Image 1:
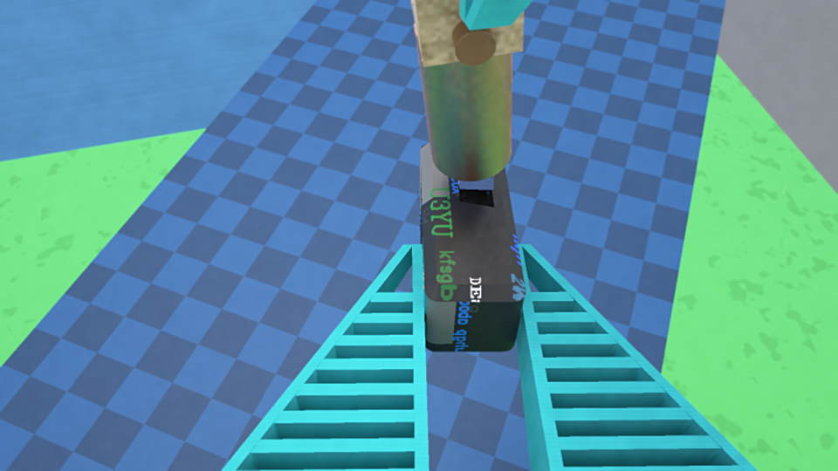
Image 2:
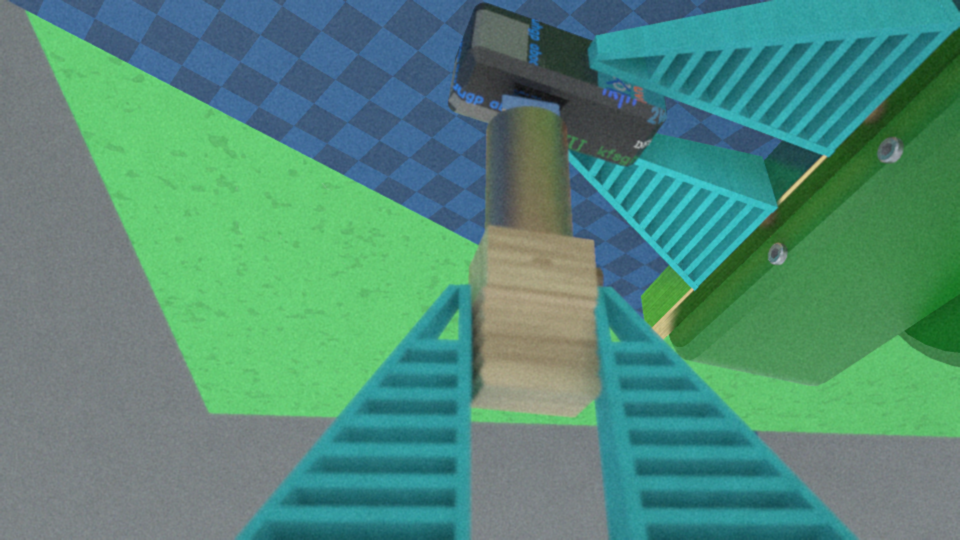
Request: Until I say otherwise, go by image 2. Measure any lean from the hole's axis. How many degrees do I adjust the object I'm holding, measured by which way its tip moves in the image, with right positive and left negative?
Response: 4°
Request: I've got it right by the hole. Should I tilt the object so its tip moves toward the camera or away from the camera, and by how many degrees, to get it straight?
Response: Tip away from the camera, 9°
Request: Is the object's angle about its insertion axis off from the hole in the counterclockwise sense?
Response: Yes.
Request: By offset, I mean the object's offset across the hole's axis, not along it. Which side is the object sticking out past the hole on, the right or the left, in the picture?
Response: left
